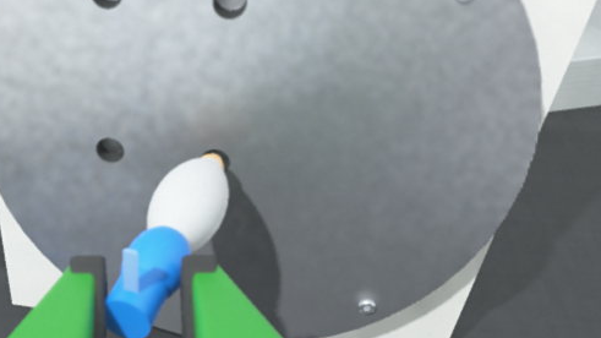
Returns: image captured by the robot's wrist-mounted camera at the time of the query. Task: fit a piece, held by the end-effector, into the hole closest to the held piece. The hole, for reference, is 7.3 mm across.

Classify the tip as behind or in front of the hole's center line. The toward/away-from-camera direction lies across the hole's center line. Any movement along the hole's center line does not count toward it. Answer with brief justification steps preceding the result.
Tip at x=213, y=161, hole at x=215, y=162
Gap along the axis ≈ 6.4 mm
Pushed straight in, it lands at x=216, y=147
Its miss has a component of 14.6 px toward the viewer
Scale that way ≈ 3.35 px/mm
Offset = 14.6 / 3.35 = 4.4 mm
So: In front
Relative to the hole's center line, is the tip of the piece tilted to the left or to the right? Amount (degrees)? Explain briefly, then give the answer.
Tip at x=213, y=161
50 mm back along its center line: x=141, y=290
If it were straight, that would be at x=184, y=295
The difference has a component of 43.1 px to the left
At about 4.98 px/mm, that's 43.1 / 4.98 = 8.7 mm
Its tail end leans asin(8.7 / 50) = 10° that way, so its tip points to the right
So: Right, 10°
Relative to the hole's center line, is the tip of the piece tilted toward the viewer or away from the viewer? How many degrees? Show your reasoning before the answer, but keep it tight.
If it were straight, the piece would be seen about 33° from end-on
It's seen about 36° from end-on
Its tail end leans 36 - 33 = 3° away from the viewer, so its tip points toward the viewer
So: Toward, 3°
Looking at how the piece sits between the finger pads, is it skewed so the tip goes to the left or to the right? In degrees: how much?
Right, 21°
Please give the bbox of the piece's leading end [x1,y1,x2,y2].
[205, 153, 221, 168]
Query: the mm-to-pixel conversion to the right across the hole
3.9
